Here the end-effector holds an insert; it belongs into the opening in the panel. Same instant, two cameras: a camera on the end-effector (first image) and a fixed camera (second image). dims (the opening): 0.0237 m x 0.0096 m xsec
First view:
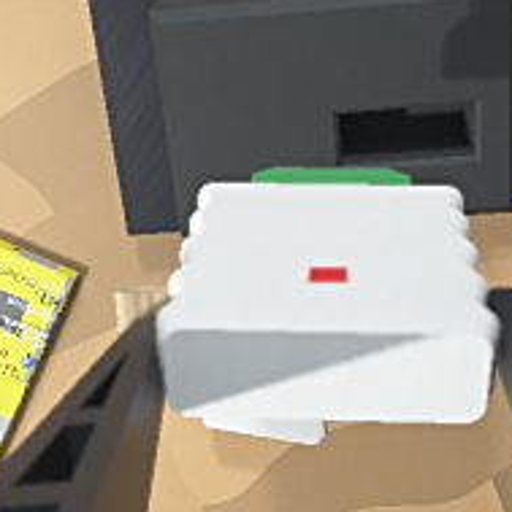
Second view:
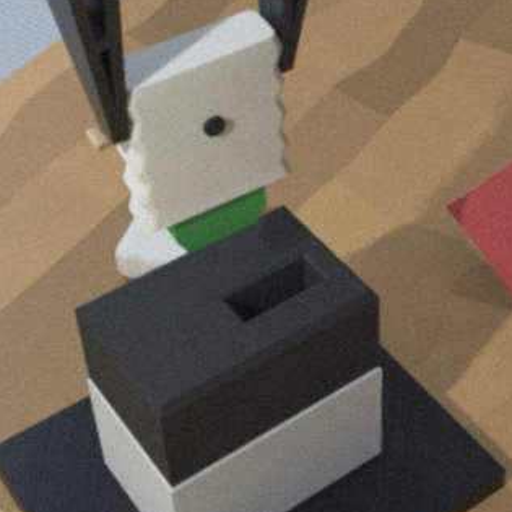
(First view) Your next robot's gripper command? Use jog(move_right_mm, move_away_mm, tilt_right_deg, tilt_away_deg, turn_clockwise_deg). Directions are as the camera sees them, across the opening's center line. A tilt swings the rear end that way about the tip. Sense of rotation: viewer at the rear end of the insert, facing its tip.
jog(13.6, 2.8, 2, -1, -5)
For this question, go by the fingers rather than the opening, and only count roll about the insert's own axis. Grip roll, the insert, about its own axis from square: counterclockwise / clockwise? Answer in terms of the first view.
clockwise
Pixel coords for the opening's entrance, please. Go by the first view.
[407, 135]
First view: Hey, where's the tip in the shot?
[330, 187]
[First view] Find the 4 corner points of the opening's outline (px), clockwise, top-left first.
[337, 114], [475, 103], [476, 156], [341, 167]
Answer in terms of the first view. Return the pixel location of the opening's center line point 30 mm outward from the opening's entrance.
[426, 196]
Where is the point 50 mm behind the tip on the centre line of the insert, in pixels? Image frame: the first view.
[326, 364]
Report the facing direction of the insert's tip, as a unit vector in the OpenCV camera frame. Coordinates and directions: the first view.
[0.04, -0.43, 0.90]
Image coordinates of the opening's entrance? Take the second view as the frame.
[274, 286]
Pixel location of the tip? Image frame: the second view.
[216, 229]
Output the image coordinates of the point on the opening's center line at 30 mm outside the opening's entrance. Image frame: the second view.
[269, 196]
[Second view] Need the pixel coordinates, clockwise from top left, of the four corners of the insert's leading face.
[176, 235], [242, 207], [255, 223], [189, 253]
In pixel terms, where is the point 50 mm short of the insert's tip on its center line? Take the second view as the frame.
[194, 58]
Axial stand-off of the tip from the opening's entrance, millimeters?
27 mm
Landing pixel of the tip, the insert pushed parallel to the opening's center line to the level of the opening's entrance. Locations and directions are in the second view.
[224, 309]
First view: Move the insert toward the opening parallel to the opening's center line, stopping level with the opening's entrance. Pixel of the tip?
[327, 135]
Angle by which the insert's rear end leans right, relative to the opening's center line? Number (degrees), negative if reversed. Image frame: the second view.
-1
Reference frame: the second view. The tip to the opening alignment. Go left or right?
right
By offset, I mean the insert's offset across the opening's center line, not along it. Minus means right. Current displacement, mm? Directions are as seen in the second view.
13 mm
